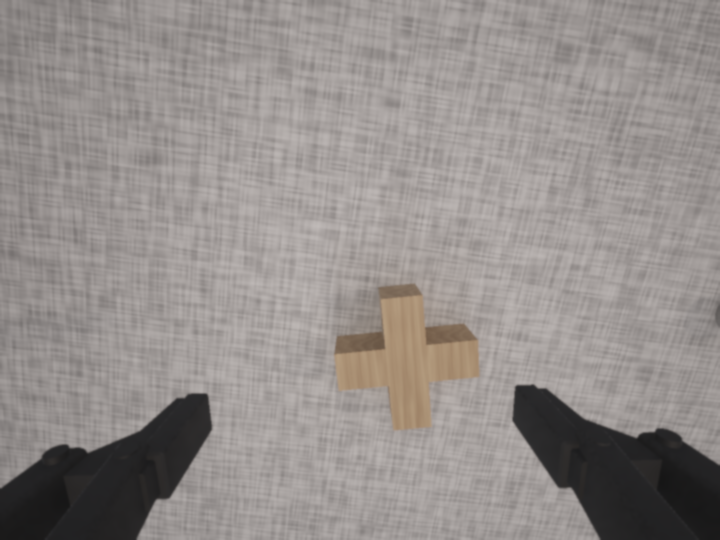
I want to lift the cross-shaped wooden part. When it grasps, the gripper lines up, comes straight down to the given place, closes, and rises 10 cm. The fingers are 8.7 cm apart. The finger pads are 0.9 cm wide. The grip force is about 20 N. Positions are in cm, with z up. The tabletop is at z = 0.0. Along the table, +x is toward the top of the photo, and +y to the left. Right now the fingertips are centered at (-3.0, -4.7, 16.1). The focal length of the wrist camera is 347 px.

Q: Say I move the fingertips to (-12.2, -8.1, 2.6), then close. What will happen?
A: It's held firmly, and lifts cleanly.

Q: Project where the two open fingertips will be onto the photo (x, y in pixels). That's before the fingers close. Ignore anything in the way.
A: (345, 410) and (465, 407)

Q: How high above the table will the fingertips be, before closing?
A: 2.6 cm

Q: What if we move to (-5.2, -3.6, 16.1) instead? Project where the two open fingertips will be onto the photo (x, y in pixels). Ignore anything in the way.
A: (178, 476) and (467, 468)

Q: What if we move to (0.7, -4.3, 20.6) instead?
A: (25, 368) and (640, 352)
